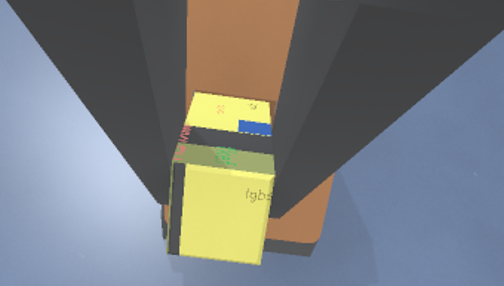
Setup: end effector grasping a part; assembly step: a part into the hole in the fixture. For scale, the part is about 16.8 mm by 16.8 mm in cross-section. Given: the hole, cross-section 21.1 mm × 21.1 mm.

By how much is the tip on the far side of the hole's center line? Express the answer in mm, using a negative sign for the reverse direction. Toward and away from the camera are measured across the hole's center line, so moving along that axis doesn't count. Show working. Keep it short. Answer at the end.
Tip at (228, 133), hole at (231, 137)
Gap along the axis ≈ 12.2 mm
Pushed straight in, it lands at (229, 118)
Its miss has a component of 18.8 px toward the camera
Scale that way ≈ 3.96 px/mm
Offset = 18.8 / 3.96 = 4.7 mm
Final answer: -4.7
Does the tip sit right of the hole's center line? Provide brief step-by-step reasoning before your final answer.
Tip at (228, 133), hole at (231, 137)
Gap along the axis ≈ 12.2 mm
Pushed straight in, it lands at (229, 118)
Its miss has a component of 3.3 px left
Scale that way ≈ 3.94 px/mm
Offset = 3.3 / 3.94 = 0.8 mm
Final answer: No
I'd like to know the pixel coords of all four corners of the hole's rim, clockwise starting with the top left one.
(193, 89), (278, 101), (265, 182), (186, 172)
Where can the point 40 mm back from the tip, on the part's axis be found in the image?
(220, 200)
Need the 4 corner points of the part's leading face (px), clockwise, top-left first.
(198, 94), (265, 104), (256, 169), (192, 160)
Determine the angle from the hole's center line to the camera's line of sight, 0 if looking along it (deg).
17°
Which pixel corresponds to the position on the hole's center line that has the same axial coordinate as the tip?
(229, 153)
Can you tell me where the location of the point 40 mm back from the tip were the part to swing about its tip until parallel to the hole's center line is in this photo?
(220, 200)
